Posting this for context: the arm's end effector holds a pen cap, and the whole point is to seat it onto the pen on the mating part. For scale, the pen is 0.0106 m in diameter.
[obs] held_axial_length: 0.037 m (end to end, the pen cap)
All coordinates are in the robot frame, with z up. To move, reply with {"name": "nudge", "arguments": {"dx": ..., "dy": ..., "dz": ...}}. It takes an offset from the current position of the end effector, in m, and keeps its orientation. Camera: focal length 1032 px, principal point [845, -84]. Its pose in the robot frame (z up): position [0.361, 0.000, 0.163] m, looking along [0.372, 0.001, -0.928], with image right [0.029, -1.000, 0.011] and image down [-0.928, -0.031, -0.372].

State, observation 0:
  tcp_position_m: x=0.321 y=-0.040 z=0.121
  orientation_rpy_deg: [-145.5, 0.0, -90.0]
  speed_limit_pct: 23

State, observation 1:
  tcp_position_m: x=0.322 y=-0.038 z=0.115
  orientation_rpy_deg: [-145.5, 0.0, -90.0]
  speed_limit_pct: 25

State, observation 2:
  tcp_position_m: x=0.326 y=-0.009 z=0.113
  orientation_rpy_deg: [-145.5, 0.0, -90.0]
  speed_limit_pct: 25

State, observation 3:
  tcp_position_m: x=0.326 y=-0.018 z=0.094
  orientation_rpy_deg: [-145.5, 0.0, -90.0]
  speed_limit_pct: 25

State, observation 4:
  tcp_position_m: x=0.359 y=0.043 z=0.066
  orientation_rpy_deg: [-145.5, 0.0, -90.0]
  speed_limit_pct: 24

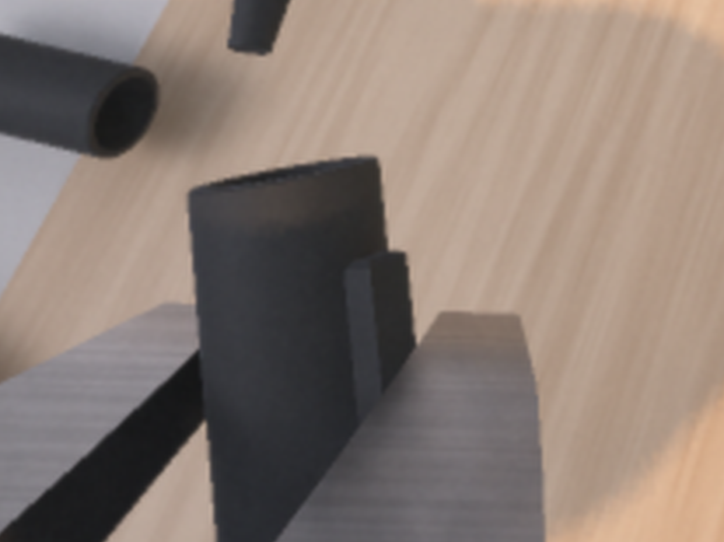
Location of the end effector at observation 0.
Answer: x=0.321 y=-0.040 z=0.121
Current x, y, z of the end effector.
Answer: x=0.359 y=0.043 z=0.066
